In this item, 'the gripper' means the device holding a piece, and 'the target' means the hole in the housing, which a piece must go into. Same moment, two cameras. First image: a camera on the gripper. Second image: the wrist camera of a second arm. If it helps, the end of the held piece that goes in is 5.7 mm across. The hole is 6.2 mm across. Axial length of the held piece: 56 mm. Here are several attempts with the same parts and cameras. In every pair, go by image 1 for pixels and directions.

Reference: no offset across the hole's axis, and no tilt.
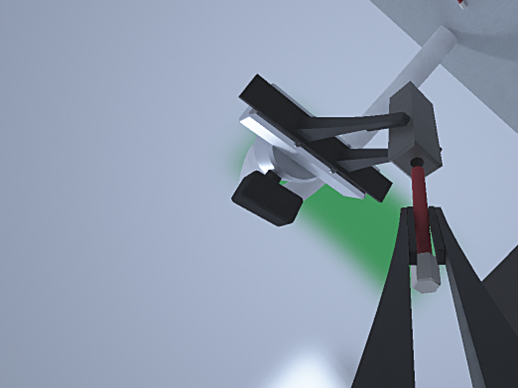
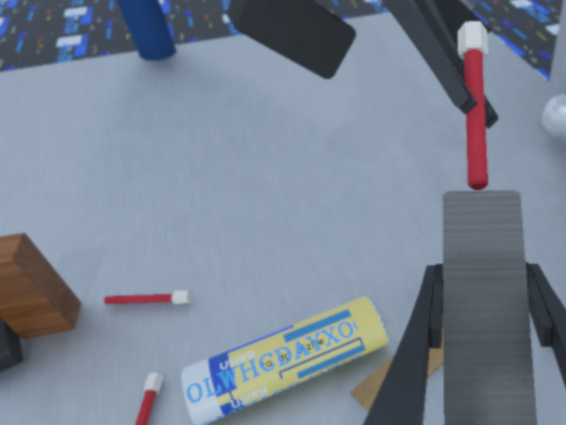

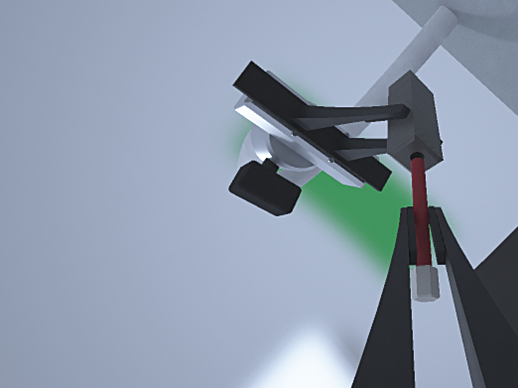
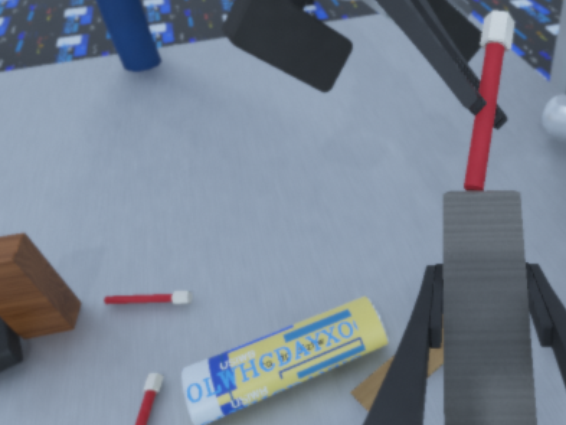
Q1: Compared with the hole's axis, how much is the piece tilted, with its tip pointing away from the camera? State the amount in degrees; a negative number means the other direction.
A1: -13

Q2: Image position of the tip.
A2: (417, 160)

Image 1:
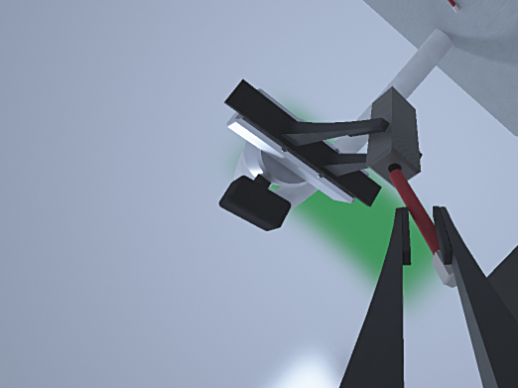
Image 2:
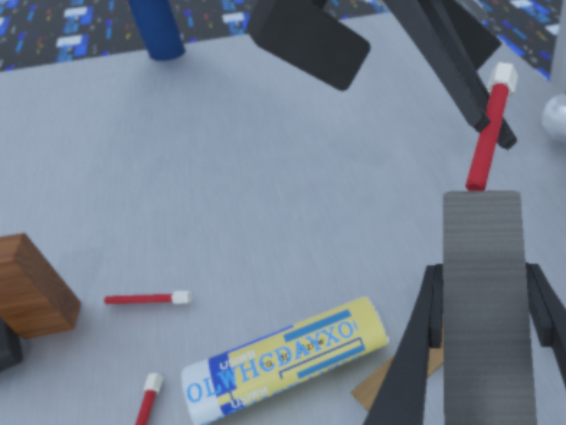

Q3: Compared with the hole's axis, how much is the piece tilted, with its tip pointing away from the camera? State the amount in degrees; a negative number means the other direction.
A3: 1

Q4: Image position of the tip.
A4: (395, 173)
